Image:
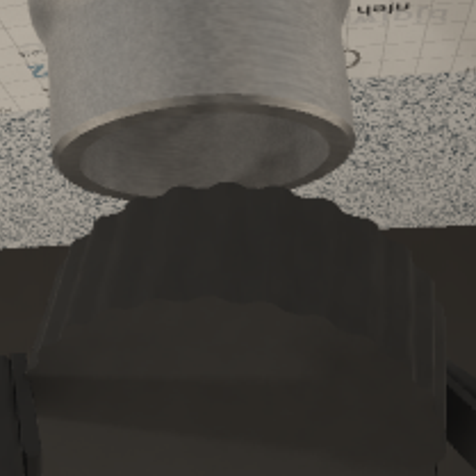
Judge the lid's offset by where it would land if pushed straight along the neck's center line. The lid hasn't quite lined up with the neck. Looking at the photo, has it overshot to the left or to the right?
It has overshot to the right.
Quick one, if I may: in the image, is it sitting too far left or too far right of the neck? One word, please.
right
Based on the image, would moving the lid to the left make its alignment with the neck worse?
No
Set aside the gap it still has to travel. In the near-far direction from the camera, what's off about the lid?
It's too near the camera.
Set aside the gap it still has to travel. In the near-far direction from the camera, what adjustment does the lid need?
Move it farther from the camera.
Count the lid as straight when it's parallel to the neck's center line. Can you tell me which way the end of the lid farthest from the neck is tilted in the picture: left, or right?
Left
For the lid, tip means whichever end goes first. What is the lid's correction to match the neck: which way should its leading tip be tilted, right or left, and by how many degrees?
Left, 9 degrees
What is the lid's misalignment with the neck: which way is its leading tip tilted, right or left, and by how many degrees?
Right, 9 degrees
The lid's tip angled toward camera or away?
away
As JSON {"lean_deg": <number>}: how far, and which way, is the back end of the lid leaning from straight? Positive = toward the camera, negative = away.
{"lean_deg": 30}
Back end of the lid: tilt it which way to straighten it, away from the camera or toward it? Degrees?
Away from the camera, 30°
